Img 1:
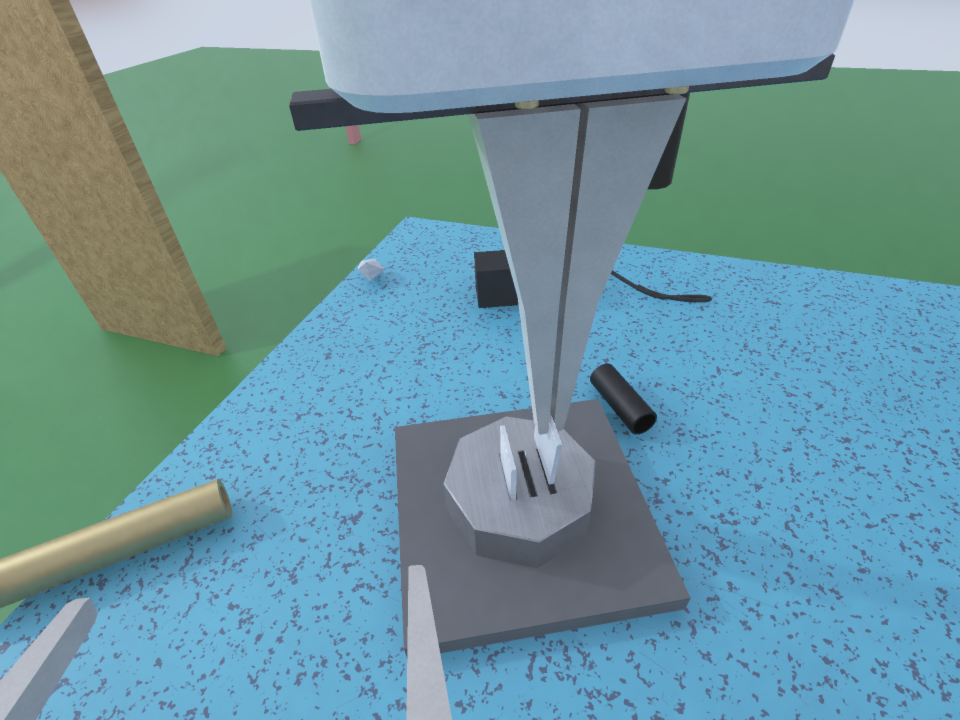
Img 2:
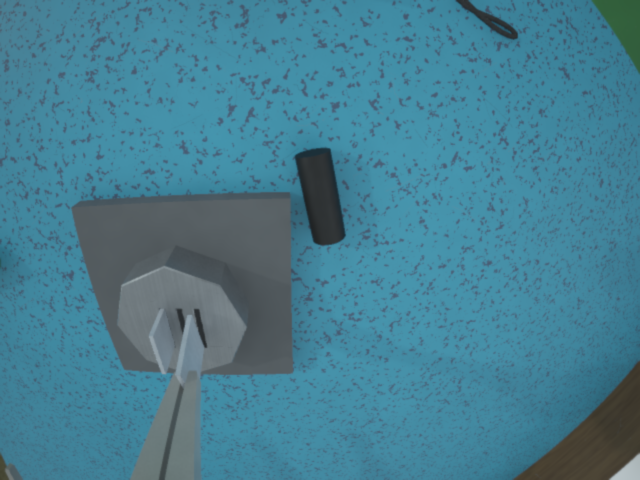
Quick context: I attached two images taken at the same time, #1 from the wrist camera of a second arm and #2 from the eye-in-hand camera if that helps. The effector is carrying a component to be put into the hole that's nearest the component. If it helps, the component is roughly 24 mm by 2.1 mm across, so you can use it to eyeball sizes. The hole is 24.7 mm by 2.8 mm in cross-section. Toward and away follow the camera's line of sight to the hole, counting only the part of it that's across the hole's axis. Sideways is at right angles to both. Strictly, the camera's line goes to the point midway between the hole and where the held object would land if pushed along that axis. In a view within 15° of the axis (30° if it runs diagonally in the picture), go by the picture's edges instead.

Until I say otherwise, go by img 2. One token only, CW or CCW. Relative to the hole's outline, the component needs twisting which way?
CW
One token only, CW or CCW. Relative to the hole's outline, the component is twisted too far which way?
CCW
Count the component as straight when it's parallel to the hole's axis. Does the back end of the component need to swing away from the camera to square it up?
No
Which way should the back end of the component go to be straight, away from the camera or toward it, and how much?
Toward the camera, 9 degrees.
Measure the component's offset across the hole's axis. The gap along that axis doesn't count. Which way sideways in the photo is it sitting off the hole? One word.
left
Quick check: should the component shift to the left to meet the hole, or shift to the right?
It should shift to the right.
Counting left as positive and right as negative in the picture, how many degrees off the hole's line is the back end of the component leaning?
-4°
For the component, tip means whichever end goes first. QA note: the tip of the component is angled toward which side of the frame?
Left
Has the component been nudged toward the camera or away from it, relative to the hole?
Toward it
